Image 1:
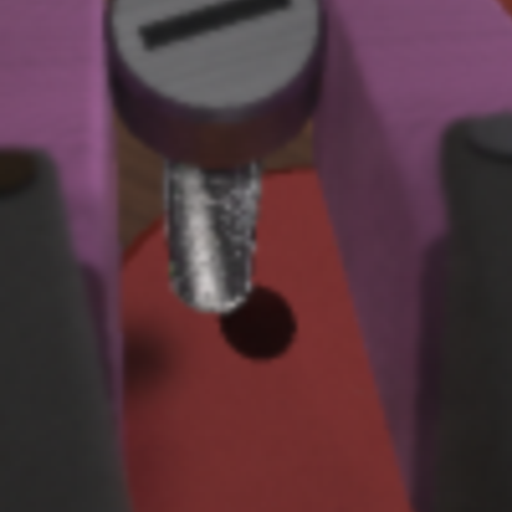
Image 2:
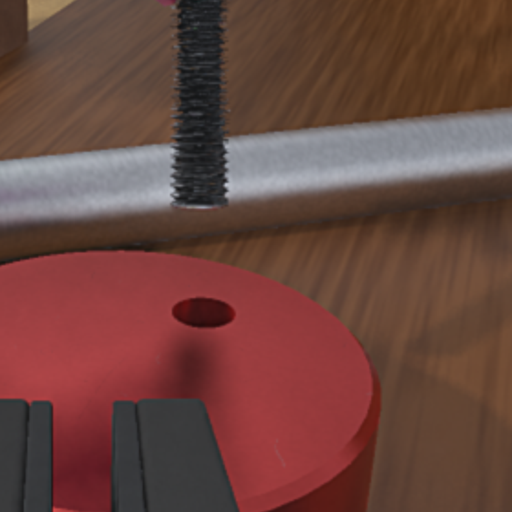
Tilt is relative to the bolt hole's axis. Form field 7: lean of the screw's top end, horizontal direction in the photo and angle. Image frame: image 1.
Left, 16°
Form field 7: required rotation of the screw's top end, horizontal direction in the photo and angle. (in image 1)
Right, 16°
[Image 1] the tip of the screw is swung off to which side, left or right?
right
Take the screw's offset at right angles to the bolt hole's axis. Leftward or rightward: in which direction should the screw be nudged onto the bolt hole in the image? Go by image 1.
Rightward
